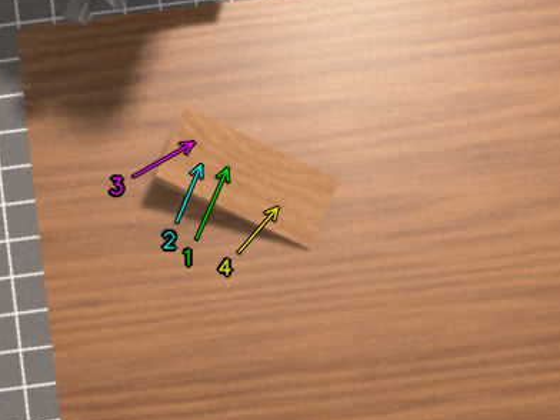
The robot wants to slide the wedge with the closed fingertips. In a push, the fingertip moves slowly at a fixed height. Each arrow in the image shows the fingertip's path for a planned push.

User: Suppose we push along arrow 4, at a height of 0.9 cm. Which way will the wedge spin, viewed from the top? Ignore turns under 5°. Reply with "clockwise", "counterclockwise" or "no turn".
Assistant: counterclockwise
